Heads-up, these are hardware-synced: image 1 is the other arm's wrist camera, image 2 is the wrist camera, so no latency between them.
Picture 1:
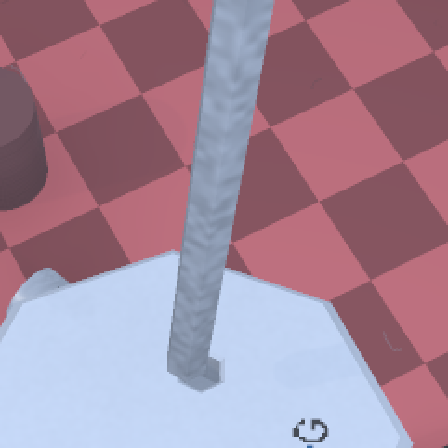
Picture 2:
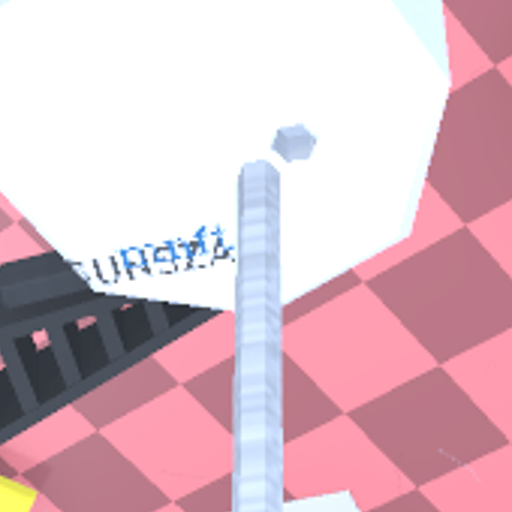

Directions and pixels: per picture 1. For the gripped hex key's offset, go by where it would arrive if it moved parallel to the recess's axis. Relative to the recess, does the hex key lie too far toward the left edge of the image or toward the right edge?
It lies too far toward the left edge.
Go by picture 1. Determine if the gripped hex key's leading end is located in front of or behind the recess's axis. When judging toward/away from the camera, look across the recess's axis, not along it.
In front
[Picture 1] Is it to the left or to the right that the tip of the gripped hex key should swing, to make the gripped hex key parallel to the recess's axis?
Right
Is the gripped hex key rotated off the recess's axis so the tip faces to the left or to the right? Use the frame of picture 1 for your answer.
Left
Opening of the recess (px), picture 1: [201, 369]
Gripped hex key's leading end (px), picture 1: [186, 364]
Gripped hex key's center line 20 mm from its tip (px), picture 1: [213, 193]
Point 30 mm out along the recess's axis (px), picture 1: [211, 101]
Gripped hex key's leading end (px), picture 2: [258, 173]
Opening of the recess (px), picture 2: [294, 146]
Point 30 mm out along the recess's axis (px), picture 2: [293, 400]
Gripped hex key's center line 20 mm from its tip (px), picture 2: [257, 357]
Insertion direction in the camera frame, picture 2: [0.02, -0.68, 0.74]
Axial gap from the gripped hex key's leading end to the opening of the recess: 4.8 mm
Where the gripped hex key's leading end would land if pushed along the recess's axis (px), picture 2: [259, 138]
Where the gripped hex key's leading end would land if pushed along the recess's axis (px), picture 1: [185, 396]
